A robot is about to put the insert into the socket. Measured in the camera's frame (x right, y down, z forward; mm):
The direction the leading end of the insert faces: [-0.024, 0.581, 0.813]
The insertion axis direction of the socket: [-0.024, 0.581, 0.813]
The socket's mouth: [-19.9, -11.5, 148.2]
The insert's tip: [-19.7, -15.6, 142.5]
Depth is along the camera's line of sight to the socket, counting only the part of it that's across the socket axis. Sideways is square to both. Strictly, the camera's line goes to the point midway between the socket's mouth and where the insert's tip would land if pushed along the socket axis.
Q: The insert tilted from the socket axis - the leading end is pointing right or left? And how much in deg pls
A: 0 degrees
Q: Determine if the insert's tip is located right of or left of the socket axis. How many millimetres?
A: 0.0 mm
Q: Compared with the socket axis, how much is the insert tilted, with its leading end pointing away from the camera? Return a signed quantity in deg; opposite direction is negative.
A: 0
